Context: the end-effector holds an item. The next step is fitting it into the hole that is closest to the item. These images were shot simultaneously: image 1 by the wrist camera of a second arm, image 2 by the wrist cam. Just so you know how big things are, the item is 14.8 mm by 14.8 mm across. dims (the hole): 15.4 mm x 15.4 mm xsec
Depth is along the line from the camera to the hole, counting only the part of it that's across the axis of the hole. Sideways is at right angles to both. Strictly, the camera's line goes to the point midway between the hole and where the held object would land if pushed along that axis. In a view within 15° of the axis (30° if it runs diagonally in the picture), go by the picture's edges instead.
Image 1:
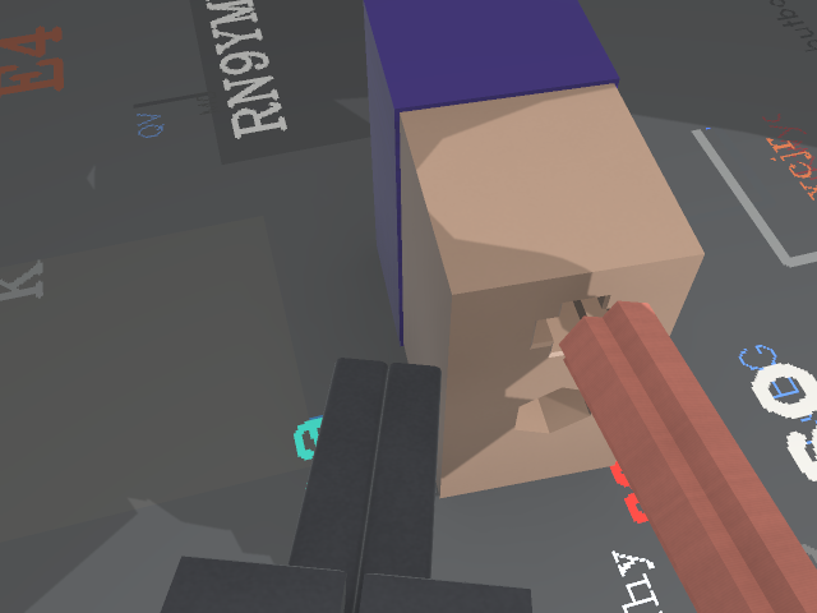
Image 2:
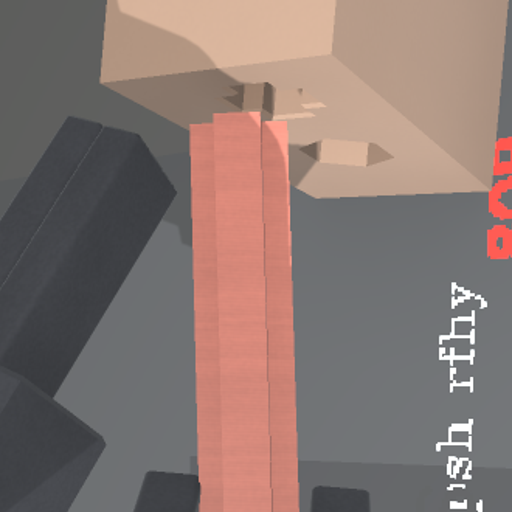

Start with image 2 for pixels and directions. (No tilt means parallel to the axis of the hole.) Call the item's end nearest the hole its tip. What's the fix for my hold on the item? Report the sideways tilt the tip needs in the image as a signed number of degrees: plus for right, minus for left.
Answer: 7°
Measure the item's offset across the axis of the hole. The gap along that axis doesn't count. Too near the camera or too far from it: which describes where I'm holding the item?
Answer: Too near the camera.
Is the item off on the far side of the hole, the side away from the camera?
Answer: No
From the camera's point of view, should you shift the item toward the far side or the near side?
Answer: The far side
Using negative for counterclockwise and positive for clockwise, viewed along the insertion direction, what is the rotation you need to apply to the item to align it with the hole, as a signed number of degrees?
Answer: -28°
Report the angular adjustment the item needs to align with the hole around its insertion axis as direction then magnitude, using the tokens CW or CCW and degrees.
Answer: CCW 28
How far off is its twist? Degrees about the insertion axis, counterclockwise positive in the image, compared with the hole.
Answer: -28
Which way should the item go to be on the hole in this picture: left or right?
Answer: right
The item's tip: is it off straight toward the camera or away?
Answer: Away, by 4°.
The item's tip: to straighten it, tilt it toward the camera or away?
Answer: Toward, by 4°.
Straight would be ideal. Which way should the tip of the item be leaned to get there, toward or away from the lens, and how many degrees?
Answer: Toward the lens, 4°
